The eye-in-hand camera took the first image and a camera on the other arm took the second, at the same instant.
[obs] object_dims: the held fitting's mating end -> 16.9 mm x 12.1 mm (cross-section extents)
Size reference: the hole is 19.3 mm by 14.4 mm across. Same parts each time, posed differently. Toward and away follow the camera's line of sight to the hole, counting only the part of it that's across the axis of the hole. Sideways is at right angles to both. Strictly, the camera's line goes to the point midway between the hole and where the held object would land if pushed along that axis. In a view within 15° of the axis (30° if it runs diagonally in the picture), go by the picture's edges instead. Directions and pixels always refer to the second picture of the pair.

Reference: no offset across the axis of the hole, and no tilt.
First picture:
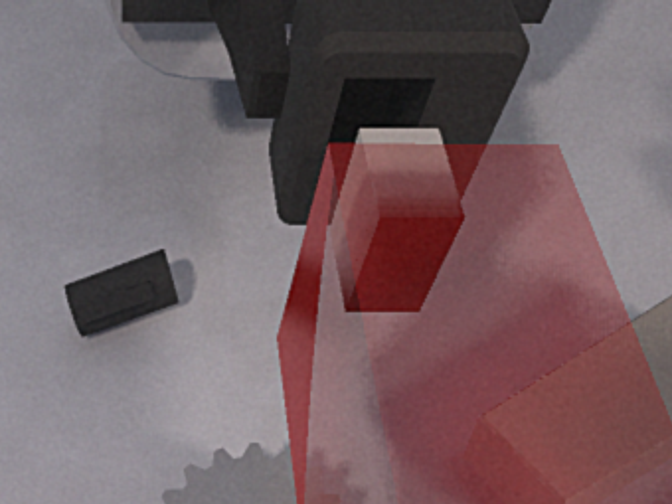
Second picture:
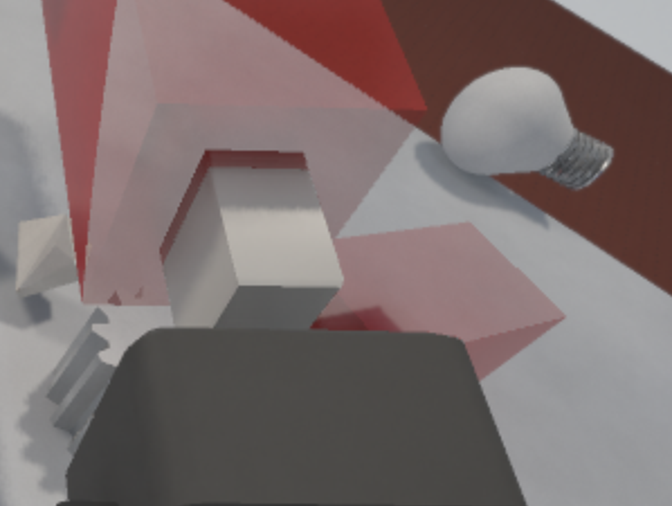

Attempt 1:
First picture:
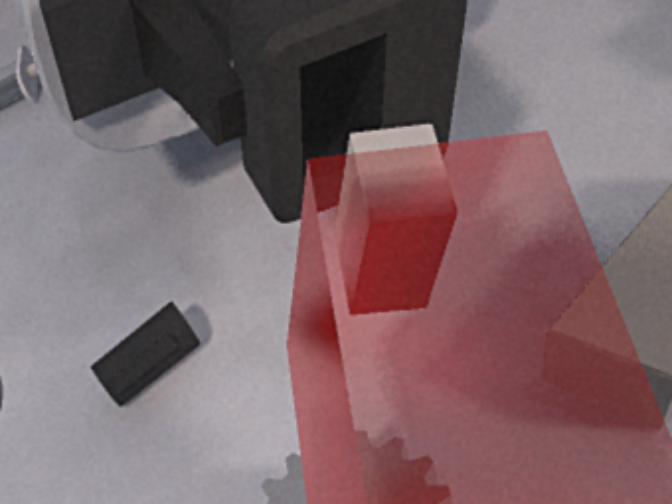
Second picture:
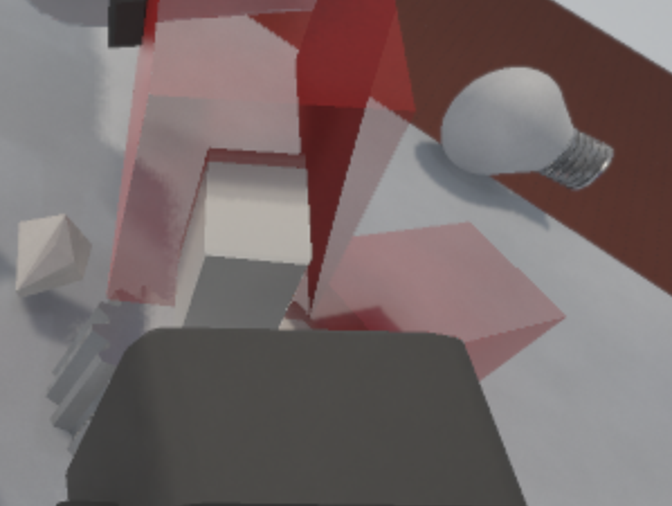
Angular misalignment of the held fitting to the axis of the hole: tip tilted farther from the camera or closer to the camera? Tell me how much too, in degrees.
Closer, 12°
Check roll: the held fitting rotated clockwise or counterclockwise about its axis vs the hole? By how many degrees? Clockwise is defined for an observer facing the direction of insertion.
Clockwise, 7°
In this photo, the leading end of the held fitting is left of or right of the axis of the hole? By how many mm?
Left, 1.8 mm
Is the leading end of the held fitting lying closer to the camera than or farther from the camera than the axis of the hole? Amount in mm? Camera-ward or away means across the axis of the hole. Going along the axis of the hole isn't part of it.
Farther, 2.8 mm
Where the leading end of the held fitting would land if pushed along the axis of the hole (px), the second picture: x=262, y=418

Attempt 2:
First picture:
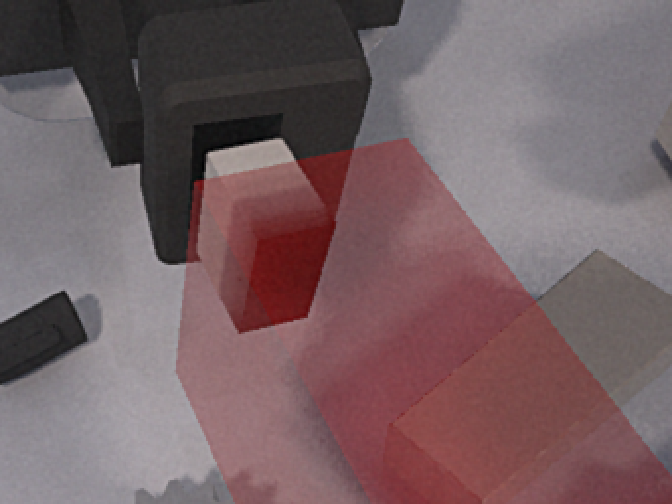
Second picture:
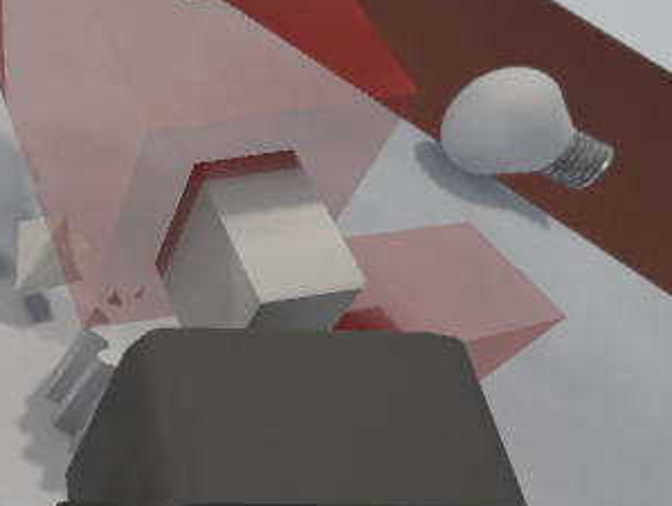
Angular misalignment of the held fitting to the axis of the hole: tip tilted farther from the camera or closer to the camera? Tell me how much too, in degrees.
Farther, 5°
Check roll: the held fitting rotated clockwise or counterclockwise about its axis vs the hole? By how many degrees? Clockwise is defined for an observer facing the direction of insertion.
Clockwise, 3°
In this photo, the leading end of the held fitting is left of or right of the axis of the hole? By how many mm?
Right, 2.1 mm
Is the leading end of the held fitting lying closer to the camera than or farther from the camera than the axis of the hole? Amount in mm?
Closer, 1.0 mm
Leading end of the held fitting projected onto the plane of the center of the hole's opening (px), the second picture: x=295, y=393

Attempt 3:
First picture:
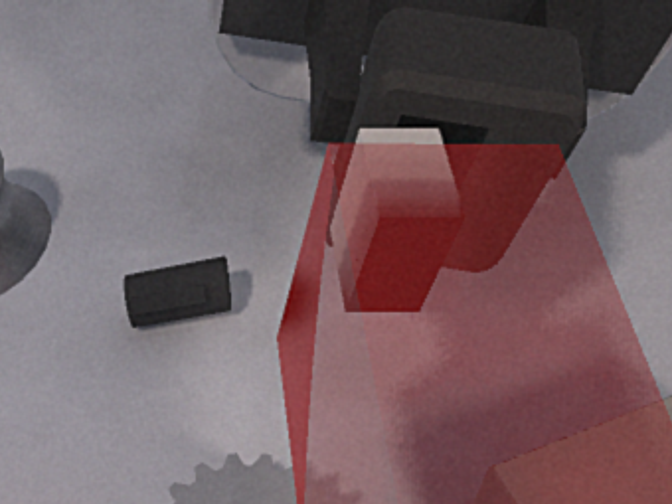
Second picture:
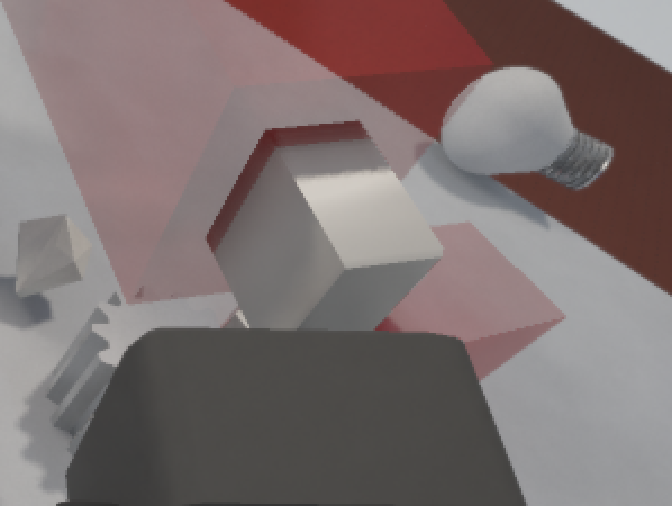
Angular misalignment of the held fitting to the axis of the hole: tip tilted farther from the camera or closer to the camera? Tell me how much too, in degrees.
Farther, 6°
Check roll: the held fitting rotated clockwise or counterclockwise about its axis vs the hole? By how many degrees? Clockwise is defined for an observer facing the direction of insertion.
Counterclockwise, 2°
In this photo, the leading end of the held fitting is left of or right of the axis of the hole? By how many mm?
Right, 9.6 mm
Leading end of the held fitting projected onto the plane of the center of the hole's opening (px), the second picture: x=372, y=380

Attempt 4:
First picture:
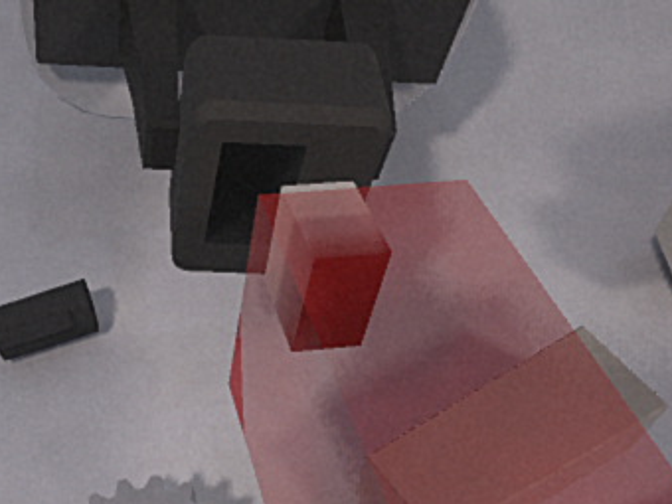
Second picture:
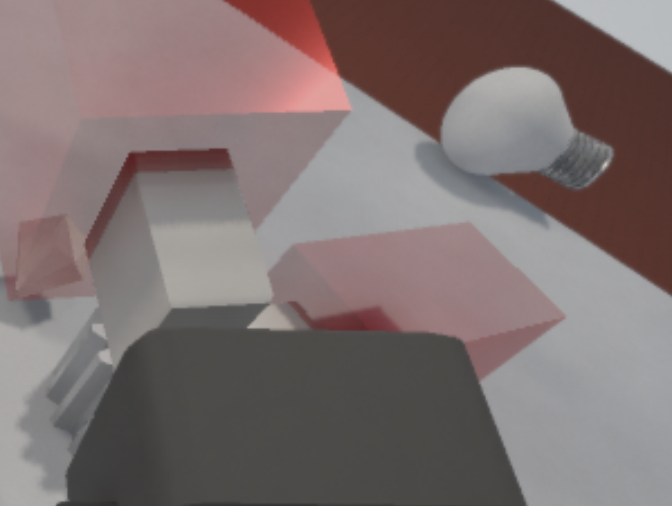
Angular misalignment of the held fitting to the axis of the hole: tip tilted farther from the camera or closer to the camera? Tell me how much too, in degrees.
Farther, 10°
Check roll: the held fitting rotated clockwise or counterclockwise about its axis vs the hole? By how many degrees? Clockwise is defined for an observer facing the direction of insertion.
Counterclockwise, 3°
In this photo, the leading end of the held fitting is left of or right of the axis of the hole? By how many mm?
Left, 7.5 mm
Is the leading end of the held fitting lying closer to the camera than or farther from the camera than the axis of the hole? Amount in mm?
Closer, 4.2 mm
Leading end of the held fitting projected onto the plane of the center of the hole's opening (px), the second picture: x=201, y=401

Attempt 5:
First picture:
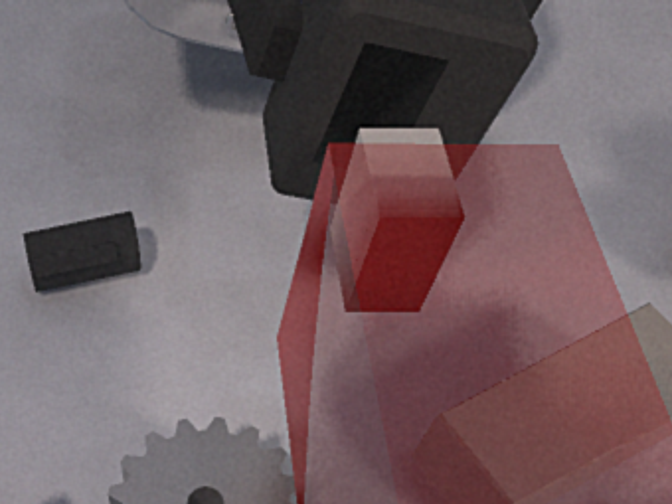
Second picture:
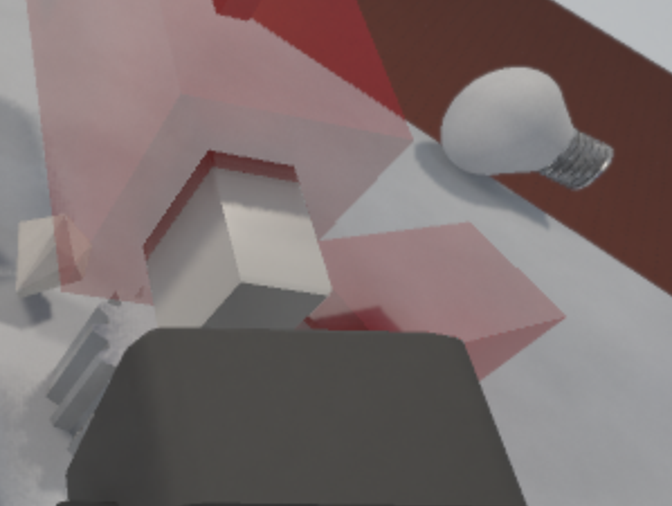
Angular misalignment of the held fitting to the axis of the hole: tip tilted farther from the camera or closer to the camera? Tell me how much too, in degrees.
0°
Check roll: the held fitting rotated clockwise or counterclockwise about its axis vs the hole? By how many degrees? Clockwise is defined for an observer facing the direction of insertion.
Counterclockwise, 10°
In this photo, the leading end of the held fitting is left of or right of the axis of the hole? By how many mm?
Left, 1.5 mm
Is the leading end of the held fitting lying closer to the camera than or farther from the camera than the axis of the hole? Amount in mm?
Farther, 2.4 mm
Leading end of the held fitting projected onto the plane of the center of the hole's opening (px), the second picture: x=264, y=416
